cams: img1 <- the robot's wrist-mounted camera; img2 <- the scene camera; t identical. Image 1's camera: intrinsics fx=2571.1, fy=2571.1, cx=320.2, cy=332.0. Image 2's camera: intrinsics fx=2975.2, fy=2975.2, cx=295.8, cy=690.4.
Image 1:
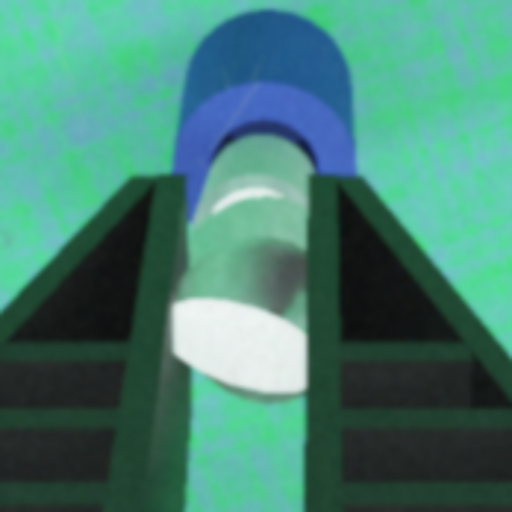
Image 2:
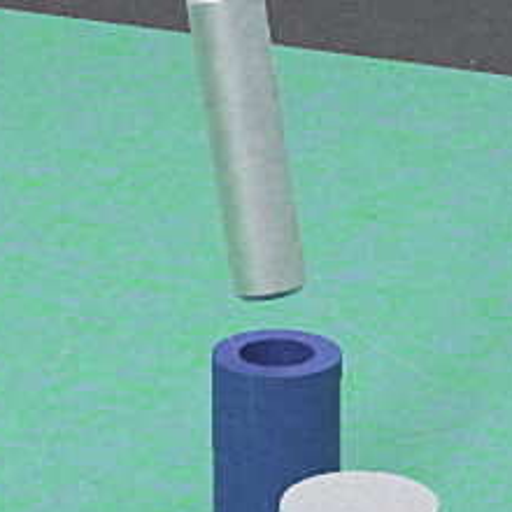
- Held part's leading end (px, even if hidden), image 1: x=262, y=188
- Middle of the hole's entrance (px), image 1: x=264, y=171
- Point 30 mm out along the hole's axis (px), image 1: x=257, y=294
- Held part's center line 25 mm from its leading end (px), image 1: x=258, y=221
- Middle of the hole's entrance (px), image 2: x=276, y=352
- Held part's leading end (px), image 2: x=271, y=294
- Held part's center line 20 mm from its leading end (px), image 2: x=246, y=134
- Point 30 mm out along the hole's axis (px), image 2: x=276, y=120
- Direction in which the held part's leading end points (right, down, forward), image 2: [0.15, 0.94, 0.31]
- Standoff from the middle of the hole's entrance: 8 mm
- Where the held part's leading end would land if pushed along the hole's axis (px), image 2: x=271, y=350
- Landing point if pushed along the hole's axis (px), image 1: x=263, y=161

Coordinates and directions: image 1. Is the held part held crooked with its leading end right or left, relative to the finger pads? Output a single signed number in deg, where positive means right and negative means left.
-1

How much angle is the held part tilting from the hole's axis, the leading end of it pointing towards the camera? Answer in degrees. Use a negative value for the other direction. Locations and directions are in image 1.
-13

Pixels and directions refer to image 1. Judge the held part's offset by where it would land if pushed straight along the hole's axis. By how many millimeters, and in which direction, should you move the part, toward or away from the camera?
1 mm away from the camera

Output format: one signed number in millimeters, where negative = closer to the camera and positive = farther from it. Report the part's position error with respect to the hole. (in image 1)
-1

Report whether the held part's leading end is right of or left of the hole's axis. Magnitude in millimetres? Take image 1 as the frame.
0 mm
